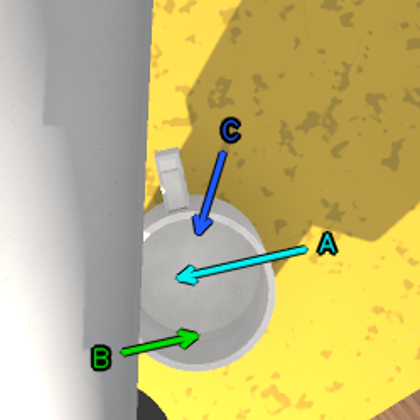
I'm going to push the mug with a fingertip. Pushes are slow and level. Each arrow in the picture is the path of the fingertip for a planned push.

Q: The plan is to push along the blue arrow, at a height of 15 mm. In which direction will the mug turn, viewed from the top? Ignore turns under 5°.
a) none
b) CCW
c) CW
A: a
